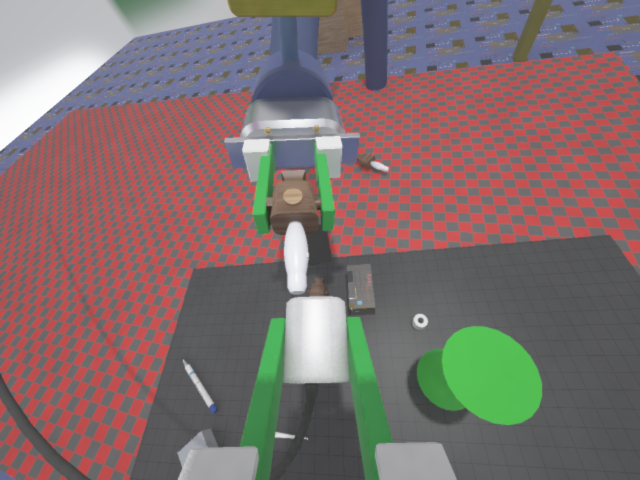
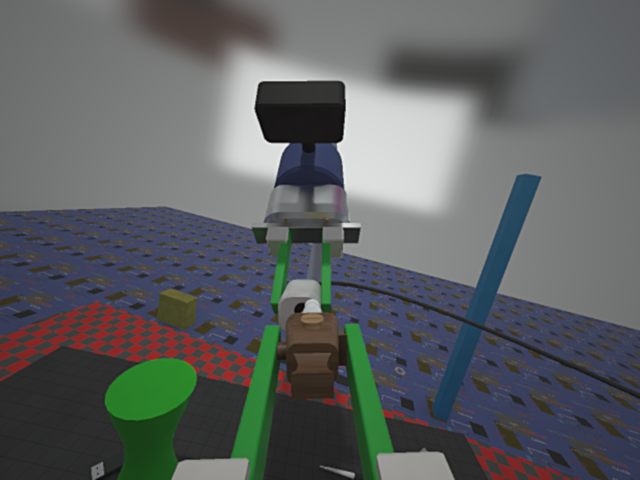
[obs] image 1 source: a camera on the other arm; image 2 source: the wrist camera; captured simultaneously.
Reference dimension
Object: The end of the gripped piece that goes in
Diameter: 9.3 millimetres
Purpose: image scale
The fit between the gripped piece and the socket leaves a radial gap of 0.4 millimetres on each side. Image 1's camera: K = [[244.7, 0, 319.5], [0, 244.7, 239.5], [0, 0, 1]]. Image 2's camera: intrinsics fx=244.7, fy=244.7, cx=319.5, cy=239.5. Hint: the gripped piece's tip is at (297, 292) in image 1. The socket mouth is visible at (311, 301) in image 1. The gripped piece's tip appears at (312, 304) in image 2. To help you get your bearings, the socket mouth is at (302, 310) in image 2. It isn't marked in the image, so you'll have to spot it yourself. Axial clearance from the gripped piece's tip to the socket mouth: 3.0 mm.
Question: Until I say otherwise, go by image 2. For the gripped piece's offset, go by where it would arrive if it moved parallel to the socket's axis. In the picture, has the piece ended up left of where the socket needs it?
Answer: No
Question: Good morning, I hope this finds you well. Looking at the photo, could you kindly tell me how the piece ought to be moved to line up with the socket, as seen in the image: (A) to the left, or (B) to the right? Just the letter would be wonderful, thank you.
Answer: A
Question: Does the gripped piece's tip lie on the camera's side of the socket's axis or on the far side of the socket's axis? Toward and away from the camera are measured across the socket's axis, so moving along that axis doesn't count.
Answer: Camera's side
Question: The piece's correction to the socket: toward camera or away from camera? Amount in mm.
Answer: Away from camera, 6.4 mm.
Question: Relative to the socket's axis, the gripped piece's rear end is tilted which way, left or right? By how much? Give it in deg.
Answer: Right, 3 degrees
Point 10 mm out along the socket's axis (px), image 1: (311, 281)
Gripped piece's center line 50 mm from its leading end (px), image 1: (294, 206)
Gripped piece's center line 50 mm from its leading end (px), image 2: (312, 349)
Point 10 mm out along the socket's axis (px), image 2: (300, 317)
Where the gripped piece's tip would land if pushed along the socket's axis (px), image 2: (312, 302)
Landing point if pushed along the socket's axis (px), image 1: (297, 298)
